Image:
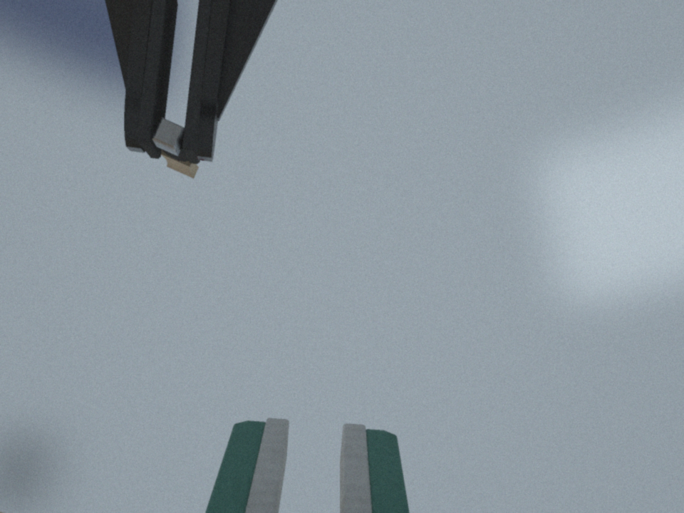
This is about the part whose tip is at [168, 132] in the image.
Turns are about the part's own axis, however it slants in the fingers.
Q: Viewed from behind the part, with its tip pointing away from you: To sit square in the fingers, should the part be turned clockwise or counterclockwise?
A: clockwise
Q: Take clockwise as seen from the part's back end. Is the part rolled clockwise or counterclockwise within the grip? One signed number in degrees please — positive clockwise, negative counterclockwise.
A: -17.1
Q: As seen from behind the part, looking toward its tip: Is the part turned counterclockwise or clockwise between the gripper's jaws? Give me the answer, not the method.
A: counterclockwise
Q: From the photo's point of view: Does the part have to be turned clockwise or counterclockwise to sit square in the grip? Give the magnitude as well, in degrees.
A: counterclockwise, 17.1 degrees
